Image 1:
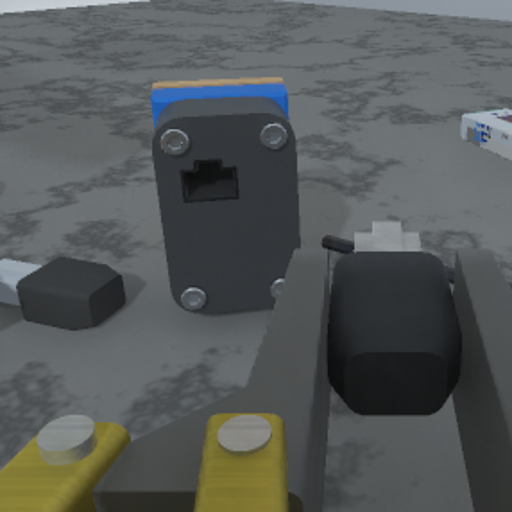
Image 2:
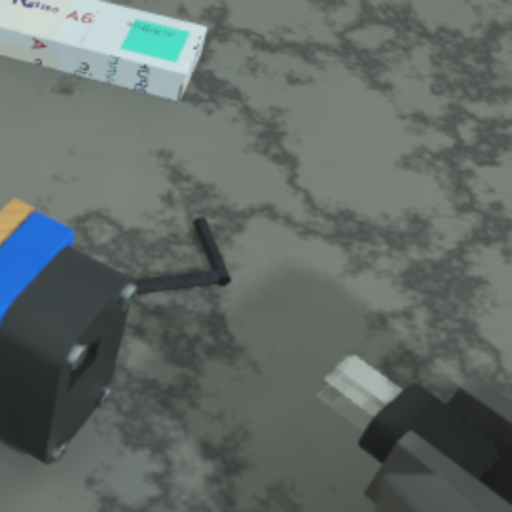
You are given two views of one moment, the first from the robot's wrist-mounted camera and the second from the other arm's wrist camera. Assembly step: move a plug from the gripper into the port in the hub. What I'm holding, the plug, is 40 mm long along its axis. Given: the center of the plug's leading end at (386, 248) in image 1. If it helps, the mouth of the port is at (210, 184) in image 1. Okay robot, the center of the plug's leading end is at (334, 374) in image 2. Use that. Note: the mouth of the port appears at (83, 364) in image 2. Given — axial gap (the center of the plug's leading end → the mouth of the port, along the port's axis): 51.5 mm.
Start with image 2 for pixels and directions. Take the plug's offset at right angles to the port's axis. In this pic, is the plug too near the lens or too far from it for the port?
Too far
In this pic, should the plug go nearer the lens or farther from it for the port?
Nearer
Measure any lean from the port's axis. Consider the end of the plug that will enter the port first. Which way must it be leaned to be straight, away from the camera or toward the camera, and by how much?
Toward the camera, 8.0°
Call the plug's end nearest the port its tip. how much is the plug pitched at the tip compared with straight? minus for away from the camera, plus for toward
-8.0°
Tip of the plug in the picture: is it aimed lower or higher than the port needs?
higher
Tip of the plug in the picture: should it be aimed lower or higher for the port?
lower
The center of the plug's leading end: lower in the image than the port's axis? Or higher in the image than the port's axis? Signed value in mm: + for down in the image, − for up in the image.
-26.4
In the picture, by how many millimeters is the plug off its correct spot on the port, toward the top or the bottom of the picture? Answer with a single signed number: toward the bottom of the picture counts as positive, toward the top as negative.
-26.4 mm
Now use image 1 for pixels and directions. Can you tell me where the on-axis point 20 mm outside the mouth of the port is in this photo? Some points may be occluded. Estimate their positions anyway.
(211, 215)
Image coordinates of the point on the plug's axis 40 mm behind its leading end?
(395, 383)
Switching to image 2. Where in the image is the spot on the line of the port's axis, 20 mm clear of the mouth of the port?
(153, 403)
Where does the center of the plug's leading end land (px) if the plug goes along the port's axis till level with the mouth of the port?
(149, 280)
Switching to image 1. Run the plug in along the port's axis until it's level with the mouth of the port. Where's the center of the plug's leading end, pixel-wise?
(335, 162)
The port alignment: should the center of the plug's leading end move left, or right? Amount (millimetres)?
Left, 31.3 mm
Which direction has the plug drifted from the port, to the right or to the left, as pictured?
It has drifted to the right.
